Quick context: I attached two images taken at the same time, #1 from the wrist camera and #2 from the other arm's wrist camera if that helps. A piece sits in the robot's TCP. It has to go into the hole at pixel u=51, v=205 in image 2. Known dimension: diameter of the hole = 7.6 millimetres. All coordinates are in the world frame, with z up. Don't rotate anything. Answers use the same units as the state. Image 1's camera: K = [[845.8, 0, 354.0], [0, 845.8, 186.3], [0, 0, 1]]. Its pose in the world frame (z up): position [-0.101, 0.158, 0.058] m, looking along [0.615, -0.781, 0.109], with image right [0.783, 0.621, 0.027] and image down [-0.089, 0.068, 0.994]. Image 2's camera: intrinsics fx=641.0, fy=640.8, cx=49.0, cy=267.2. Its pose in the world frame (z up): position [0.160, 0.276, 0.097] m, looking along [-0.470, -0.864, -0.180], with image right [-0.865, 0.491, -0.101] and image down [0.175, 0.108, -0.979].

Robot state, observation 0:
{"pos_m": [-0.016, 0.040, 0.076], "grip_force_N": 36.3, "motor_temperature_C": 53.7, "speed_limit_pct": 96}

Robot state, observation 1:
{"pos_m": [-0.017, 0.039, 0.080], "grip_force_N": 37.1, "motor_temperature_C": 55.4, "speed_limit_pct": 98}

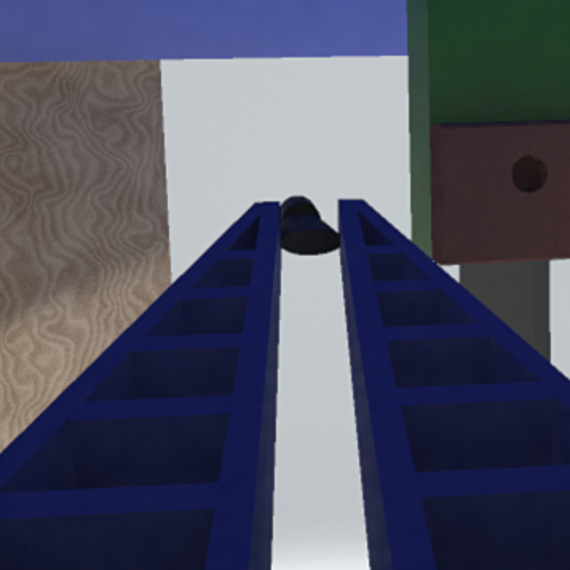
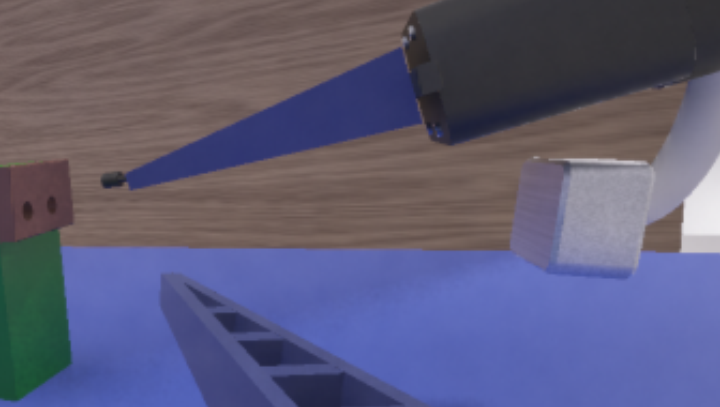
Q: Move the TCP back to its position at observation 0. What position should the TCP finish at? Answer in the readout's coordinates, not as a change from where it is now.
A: [-0.016, 0.040, 0.076]
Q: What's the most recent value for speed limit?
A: 98%
